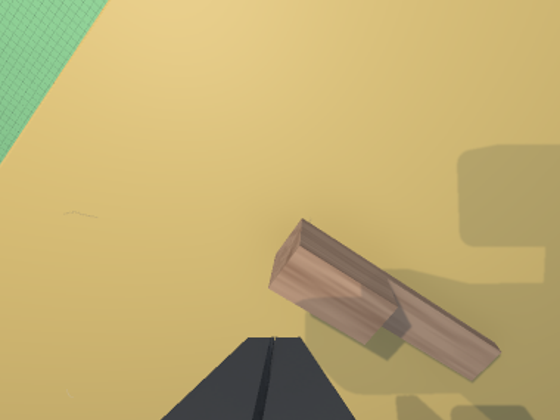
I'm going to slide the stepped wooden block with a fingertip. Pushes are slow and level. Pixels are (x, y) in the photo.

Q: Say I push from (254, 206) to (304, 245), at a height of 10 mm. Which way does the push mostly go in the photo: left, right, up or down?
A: right

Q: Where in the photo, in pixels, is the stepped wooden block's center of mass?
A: (361, 293)

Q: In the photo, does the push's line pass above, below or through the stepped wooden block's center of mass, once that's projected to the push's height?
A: Through it

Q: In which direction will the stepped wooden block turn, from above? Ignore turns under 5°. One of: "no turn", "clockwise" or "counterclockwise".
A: no turn
